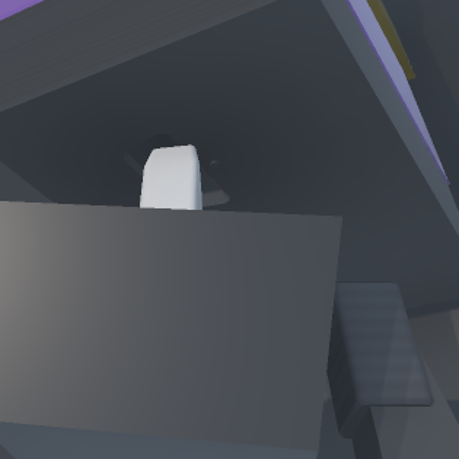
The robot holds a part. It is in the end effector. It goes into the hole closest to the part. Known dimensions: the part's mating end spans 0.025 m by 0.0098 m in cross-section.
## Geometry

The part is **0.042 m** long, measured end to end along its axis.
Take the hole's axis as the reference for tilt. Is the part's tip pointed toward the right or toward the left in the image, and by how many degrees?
Toward the right, 4°
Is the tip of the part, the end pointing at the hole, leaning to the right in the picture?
Yes
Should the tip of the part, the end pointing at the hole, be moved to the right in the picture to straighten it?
No
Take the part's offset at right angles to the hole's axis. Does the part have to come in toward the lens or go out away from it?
out
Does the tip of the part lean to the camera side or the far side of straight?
It leans to the camera side, by 2°.
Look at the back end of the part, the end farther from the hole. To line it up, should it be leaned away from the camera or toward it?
Toward it
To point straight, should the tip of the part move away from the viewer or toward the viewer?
away
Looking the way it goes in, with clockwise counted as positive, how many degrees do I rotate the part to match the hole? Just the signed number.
-26
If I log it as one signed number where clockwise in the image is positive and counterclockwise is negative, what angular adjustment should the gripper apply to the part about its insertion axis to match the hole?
-26°
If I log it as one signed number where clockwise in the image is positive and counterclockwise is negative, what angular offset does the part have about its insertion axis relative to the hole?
26°
